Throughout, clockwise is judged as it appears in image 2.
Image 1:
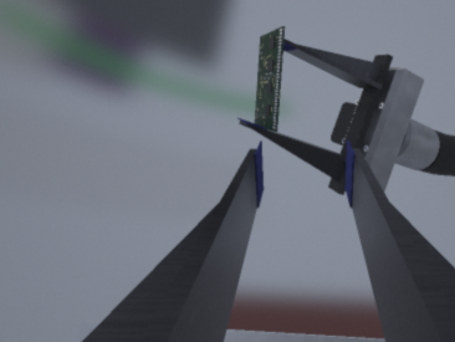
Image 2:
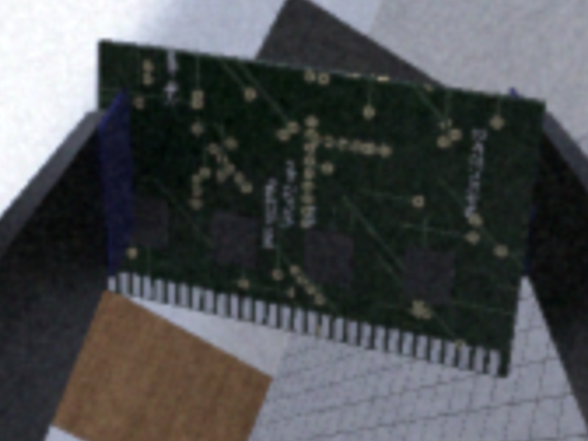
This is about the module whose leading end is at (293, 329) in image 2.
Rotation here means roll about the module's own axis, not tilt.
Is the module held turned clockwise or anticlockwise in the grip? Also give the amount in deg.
clockwise, 15.8°
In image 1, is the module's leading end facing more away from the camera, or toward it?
toward
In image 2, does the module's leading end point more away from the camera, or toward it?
away
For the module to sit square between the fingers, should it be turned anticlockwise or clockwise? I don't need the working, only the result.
anticlockwise
